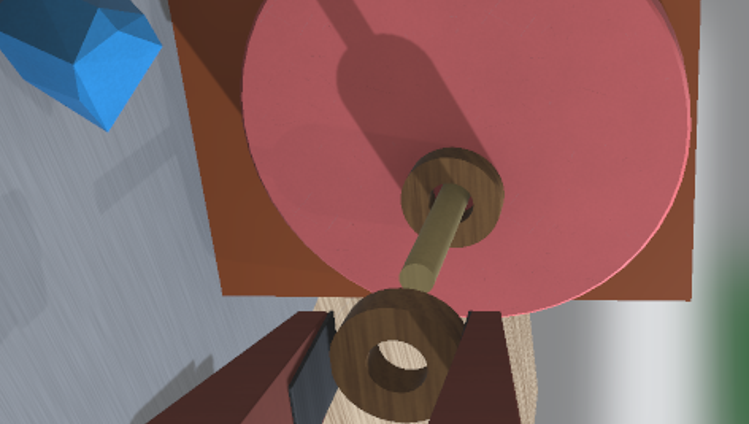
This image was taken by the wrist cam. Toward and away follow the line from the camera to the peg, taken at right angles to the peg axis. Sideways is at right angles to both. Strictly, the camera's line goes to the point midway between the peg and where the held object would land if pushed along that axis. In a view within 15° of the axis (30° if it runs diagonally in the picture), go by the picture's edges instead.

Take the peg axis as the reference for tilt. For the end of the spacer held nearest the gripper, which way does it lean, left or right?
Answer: left
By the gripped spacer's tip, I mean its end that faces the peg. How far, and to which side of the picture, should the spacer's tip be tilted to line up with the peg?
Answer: 2.3° to the left
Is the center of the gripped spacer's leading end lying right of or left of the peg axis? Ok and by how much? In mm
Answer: 3.7 mm right
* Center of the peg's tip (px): [416, 279]
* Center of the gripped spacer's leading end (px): [407, 344]
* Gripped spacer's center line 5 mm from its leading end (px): [400, 359]
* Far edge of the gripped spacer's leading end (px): [386, 392]
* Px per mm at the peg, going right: 4.4
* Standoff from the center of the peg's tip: 24.2 mm
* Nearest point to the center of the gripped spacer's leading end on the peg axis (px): [388, 341]
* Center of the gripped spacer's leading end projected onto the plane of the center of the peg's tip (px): [433, 281]
